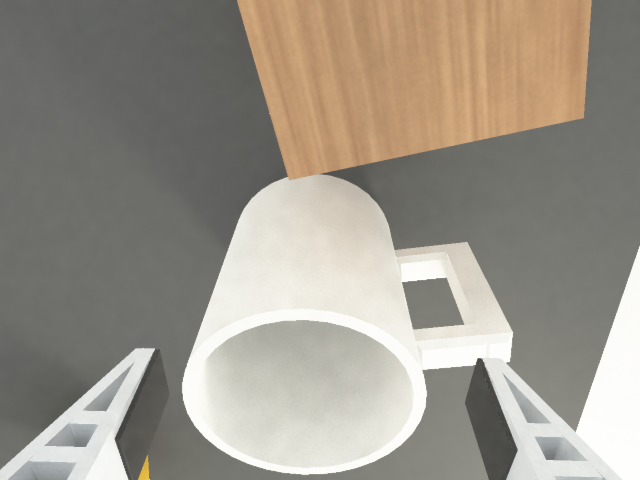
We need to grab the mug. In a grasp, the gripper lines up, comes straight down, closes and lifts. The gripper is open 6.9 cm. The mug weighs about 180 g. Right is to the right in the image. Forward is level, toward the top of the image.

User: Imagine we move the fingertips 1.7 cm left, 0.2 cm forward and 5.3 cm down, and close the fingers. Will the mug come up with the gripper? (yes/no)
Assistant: no

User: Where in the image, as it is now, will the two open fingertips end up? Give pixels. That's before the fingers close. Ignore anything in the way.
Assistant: (161, 241) and (374, 247)

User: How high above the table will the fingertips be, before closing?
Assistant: 4.6 cm

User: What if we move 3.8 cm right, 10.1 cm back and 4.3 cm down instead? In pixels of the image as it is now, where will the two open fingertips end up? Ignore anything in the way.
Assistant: (329, 464) and (493, 468)

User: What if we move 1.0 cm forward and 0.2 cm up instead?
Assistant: (153, 346) and (481, 355)

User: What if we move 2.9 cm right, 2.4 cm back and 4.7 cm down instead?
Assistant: (305, 318) and (507, 324)
